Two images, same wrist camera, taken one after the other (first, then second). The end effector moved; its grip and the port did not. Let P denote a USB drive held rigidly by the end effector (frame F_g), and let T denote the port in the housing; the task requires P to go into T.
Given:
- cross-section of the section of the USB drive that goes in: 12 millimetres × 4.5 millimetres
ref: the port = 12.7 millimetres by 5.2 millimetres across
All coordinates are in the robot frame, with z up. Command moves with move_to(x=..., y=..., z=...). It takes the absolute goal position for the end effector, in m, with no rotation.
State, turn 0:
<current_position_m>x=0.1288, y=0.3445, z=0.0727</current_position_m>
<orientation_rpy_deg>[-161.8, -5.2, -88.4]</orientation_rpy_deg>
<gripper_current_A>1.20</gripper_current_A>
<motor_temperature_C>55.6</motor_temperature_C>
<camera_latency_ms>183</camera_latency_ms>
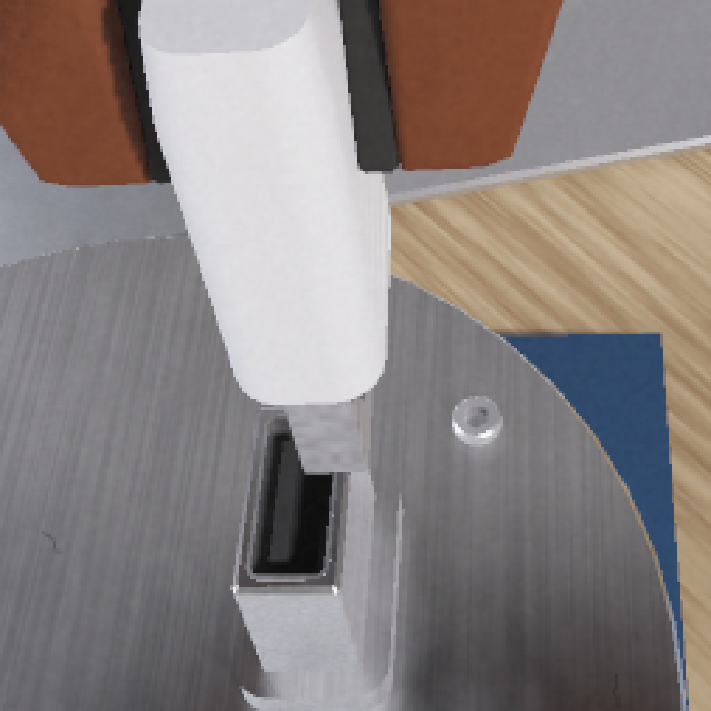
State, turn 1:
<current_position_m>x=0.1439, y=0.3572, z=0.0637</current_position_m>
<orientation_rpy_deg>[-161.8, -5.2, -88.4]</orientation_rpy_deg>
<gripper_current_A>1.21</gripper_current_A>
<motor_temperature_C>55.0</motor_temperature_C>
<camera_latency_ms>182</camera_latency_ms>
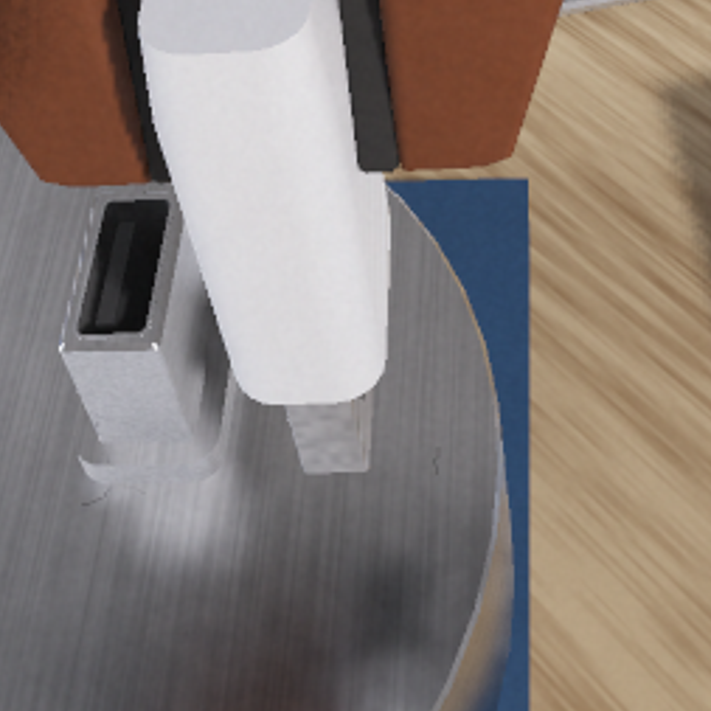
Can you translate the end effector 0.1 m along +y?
move_to(x=0.1439, y=0.4572, z=0.0637)
